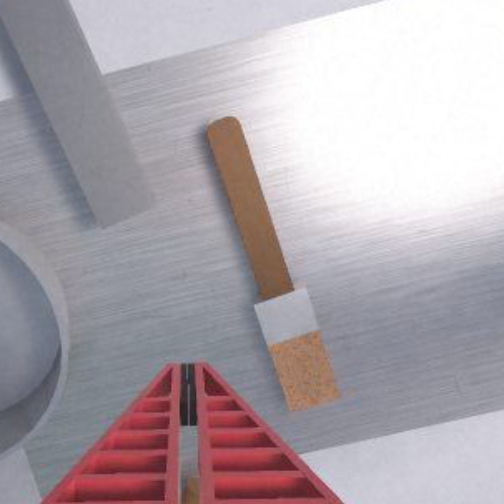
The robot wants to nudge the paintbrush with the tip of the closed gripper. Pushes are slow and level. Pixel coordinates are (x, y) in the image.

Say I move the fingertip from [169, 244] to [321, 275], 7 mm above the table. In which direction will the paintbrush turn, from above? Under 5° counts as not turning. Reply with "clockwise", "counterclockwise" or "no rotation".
clockwise
